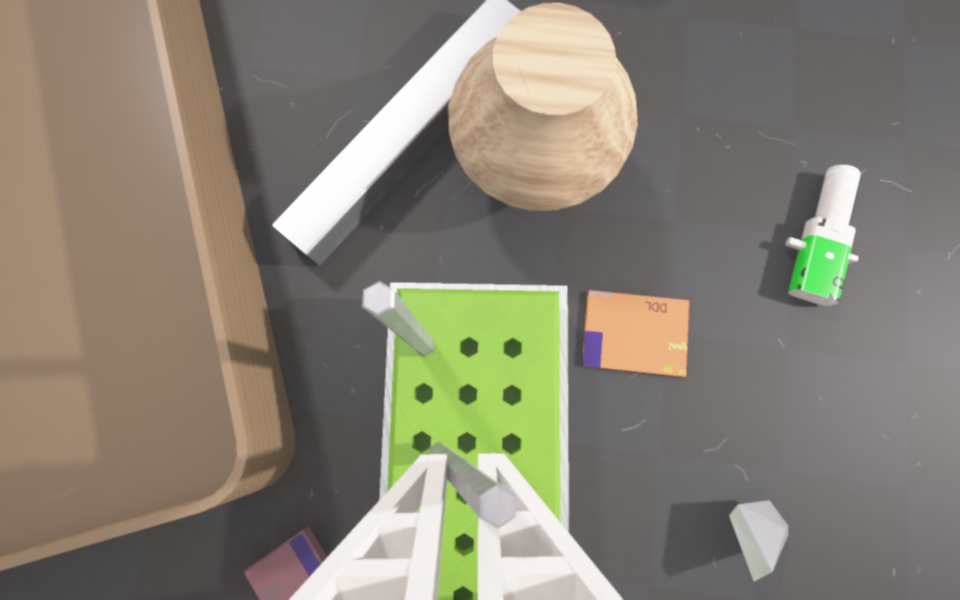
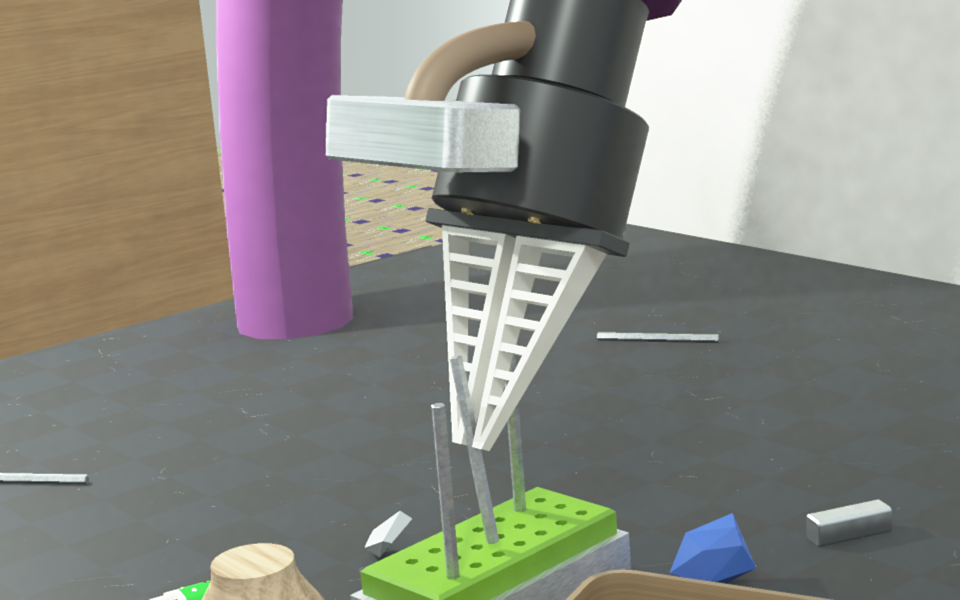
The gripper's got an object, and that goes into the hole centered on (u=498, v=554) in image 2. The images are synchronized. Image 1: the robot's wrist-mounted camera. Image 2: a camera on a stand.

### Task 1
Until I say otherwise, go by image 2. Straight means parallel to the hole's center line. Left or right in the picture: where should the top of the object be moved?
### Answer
Right
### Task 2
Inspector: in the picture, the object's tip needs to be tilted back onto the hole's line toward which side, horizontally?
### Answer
Left
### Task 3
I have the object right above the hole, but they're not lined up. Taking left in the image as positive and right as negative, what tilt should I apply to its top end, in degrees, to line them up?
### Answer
-7°
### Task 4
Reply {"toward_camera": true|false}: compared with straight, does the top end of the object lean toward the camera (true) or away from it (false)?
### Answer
{"toward_camera": false}
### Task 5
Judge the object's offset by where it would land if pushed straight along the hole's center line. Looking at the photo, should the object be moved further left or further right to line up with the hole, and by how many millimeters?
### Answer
Further right, 1.5 mm
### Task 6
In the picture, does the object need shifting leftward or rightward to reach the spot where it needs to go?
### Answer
It needs shifting rightward.
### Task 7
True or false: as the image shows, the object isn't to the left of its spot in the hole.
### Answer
False
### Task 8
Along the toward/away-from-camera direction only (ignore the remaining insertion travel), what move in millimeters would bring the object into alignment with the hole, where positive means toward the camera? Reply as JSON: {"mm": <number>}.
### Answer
{"mm": 4.7}
